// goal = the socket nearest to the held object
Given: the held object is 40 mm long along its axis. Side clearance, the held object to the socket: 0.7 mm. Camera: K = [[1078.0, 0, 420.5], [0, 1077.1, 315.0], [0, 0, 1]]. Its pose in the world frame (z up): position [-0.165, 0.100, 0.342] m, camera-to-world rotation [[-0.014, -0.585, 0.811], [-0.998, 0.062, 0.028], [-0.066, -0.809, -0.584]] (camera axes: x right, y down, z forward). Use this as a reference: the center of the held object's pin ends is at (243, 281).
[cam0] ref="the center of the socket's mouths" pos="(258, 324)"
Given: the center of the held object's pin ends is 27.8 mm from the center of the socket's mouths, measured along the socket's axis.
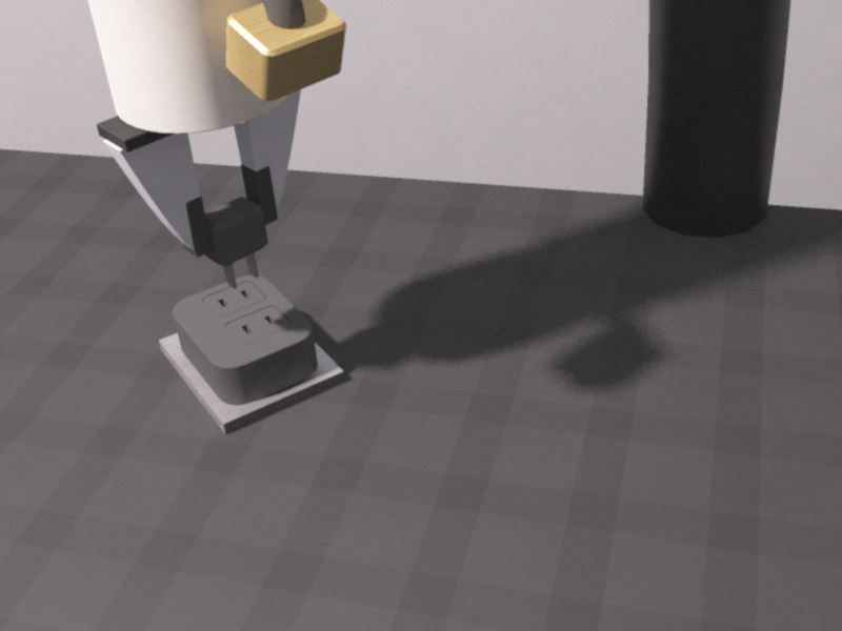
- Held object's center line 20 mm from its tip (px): (236, 246)
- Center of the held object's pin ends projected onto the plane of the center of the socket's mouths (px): (252, 327)
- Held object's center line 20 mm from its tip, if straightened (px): (236, 246)

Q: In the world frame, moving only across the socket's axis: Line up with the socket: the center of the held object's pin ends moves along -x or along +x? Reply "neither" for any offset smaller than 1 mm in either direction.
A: +x

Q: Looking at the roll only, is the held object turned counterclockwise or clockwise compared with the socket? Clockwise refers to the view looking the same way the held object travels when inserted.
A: Counterclockwise

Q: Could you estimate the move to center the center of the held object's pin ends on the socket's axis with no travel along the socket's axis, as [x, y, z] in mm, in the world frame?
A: [2.3, -2.8, 0.0]

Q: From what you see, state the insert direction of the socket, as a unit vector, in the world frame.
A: [0.00, 0.00, -1.00]

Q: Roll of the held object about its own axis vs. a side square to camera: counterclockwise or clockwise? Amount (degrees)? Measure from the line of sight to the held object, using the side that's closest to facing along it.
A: Counterclockwise, 29°

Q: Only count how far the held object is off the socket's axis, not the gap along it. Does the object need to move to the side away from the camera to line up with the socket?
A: Yes

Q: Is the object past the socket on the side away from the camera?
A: No

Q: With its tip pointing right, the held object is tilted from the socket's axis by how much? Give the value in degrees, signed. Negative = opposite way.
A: 0

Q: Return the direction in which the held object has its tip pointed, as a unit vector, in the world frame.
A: [0.00, 0.00, -1.00]
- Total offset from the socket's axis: 3.6 mm
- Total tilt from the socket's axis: 0°
